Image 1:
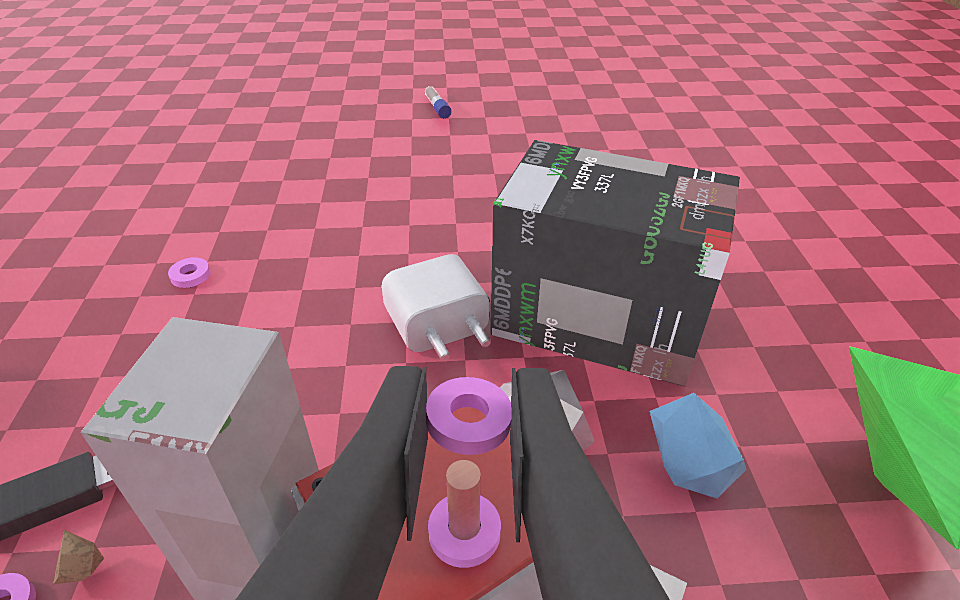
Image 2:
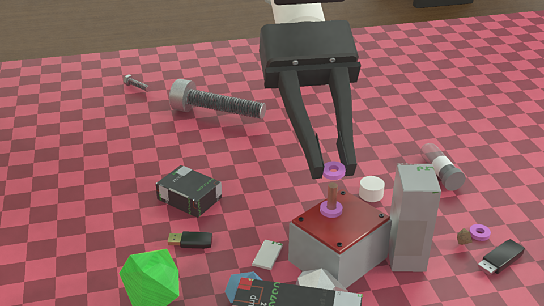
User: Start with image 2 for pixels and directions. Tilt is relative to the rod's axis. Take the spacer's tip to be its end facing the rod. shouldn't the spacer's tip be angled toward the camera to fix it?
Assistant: yes
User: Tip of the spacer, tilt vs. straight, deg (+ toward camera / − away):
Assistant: -5°
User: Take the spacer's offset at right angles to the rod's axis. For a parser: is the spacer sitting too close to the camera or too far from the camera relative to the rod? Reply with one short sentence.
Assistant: It is too close to the camera.
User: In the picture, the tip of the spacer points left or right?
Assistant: right
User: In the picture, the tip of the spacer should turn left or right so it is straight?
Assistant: left
